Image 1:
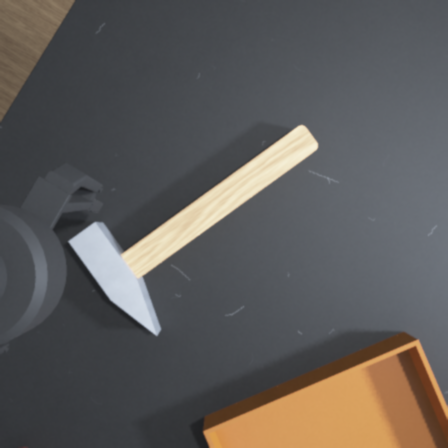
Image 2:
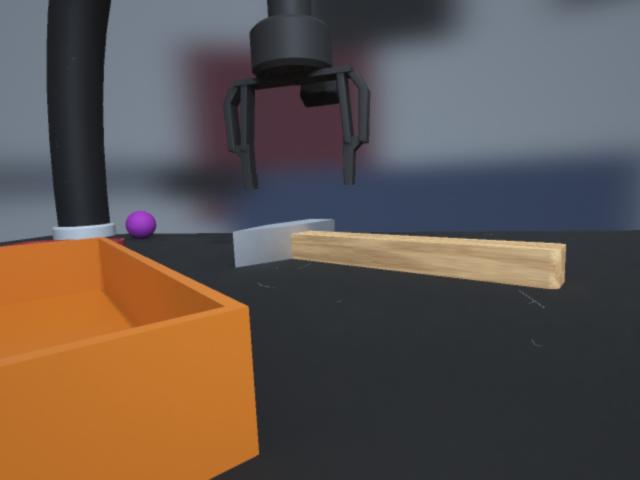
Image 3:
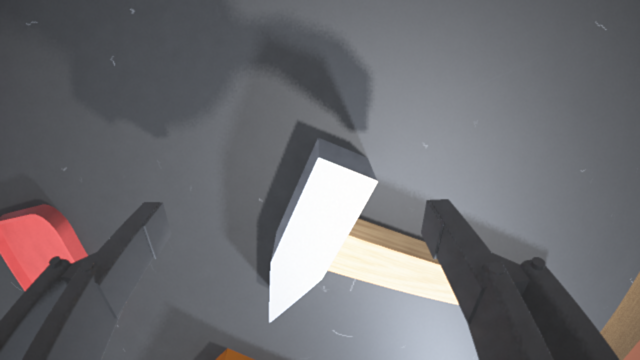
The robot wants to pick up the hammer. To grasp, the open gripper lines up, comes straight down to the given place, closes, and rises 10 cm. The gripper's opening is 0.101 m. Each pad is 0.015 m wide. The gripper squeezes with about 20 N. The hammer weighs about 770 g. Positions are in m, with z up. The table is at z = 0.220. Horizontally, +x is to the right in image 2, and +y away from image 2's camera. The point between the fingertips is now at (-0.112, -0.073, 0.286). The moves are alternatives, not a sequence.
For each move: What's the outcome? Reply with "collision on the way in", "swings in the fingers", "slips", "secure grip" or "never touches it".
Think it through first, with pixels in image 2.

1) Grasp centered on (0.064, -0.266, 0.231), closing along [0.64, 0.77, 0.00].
Open fingertips: (574, 288) and (592, 254)
Their height above the table: 0.011 m
Way in: clear.
Between the pads: nothing. They close 0.003 m to the side of it.
Answer: never touches it

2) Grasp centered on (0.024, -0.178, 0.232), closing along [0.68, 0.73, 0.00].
Open fingertips: (431, 256) and (483, 238)
Their height above the table: 0.012 m
Way in: a finger hits the hammer at (421, 241).
Answer: collision on the way in
